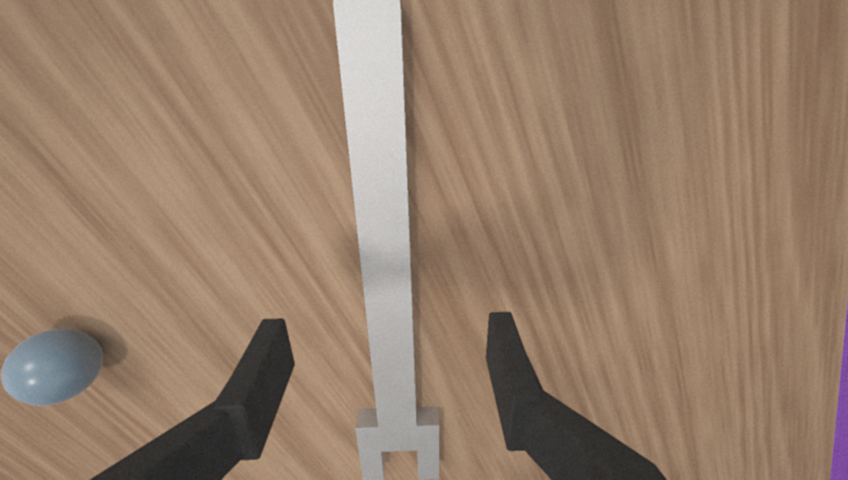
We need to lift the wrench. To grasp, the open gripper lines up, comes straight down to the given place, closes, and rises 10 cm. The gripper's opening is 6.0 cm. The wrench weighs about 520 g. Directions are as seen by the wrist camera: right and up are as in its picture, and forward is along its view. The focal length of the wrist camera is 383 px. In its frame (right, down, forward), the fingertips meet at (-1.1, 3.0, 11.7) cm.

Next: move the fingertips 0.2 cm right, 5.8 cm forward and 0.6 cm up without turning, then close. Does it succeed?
Yes

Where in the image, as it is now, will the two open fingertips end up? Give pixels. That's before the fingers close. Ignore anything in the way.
(339, 295) and (471, 292)

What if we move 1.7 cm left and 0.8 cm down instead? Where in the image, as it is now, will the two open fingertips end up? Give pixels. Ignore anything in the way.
(236, 367) and (433, 361)

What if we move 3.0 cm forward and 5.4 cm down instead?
(318, 460) and (473, 455)

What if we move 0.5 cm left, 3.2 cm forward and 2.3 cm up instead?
(306, 260) and (460, 256)
